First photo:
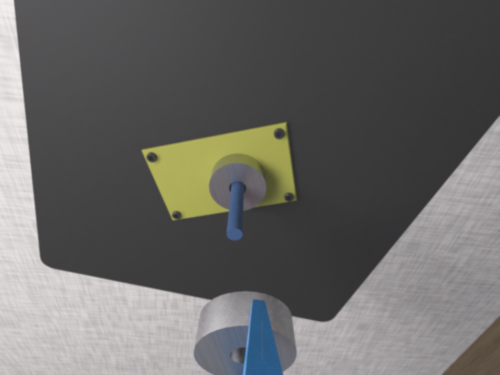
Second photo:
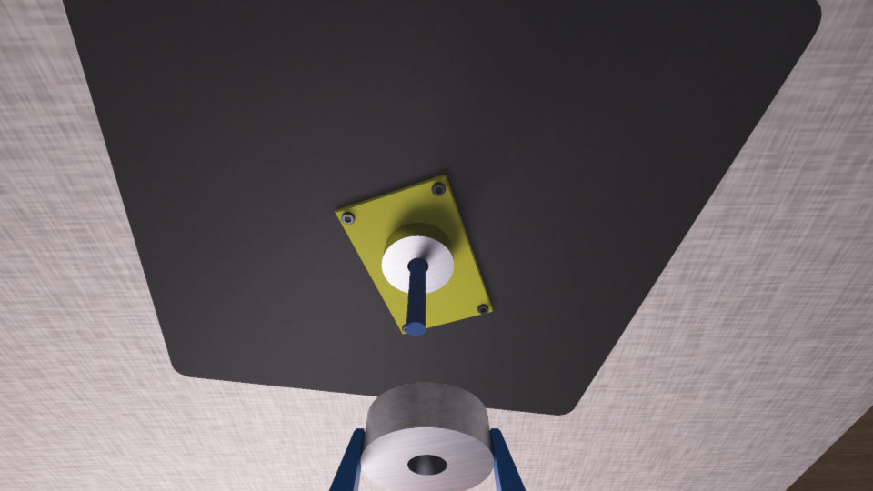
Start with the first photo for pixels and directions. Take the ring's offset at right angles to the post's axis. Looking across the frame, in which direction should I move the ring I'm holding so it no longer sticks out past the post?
To the left.

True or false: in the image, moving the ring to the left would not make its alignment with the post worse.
True

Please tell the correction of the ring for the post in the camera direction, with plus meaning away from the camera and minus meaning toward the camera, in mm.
-5.6 mm

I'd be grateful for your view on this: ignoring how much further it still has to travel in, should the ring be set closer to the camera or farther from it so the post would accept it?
closer
